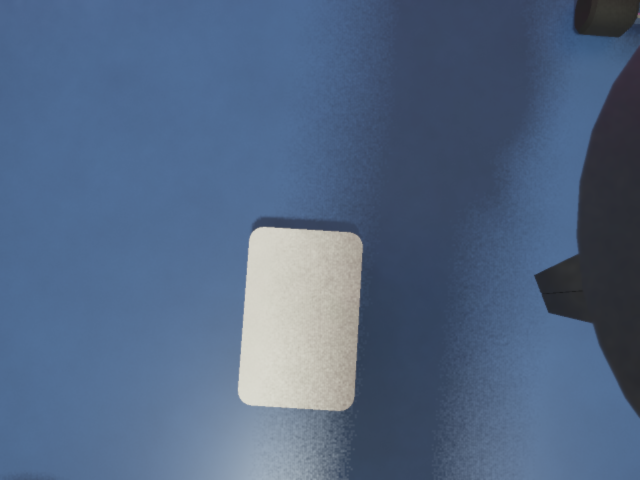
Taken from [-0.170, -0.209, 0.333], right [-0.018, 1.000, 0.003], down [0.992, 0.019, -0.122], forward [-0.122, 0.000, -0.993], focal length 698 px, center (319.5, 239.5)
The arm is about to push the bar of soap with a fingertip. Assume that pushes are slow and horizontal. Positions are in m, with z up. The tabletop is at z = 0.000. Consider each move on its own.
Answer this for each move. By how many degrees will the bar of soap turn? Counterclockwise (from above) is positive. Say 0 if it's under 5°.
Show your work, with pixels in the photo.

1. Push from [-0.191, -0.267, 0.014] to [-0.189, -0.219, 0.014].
Center of mass: [301, 317]
Path: [192, 277] to [296, 284]
Looking along the push, its line passes 0.015 m left of the center of mass.
Pushing on the left turns it clockwise.
Answer: -21

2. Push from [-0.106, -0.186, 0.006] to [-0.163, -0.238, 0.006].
Center of mass: [301, 317]
Path: [366, 468] to [255, 339]
Looking along the push, its line passes 0.023 m left of the center of mass.
Pushing on the left turns it clockwise.
Answer: -29

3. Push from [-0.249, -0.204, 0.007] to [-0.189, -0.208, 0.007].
Center of mass: [301, 317]
Path: [331, 159] to [321, 284]
Looking along the push, its line passes 0.008 m left of the center of mass.
Pushing on the left turns it clockwise.
Answer: -8
